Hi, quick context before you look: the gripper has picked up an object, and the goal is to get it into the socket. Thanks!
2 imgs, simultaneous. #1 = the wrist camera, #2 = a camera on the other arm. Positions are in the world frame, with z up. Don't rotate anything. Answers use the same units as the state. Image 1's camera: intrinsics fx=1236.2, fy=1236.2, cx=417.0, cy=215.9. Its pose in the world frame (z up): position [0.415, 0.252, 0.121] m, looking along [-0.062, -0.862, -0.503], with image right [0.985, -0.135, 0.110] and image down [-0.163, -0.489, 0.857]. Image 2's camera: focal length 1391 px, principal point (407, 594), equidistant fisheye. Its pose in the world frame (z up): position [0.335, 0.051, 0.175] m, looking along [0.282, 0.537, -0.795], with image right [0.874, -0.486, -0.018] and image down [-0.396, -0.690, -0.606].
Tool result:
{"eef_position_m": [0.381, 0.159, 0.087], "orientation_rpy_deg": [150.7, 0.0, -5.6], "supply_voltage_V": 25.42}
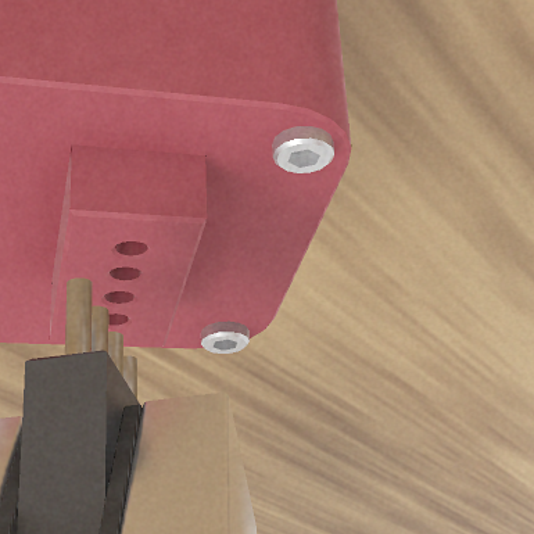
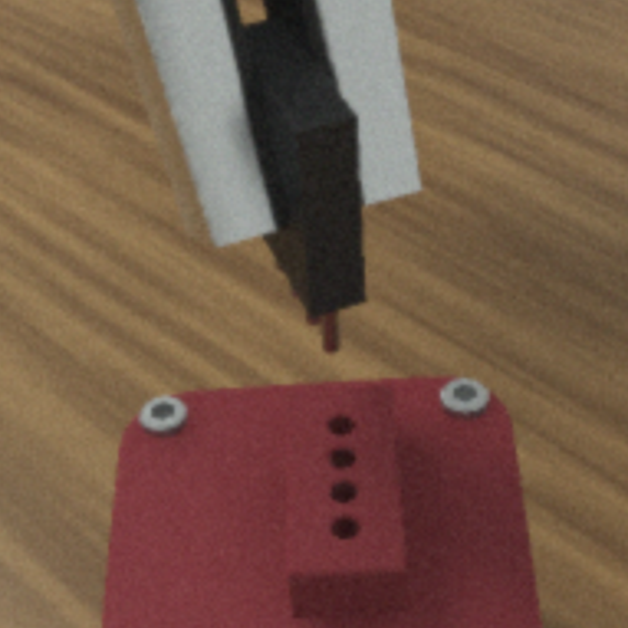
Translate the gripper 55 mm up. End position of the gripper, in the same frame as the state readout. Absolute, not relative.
[0.381, 0.159, 0.142]
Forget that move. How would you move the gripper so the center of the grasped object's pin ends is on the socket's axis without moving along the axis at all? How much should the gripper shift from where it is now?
[-0.004, -0.015, 0.000]
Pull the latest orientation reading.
[150.7, 0.0, -5.6]
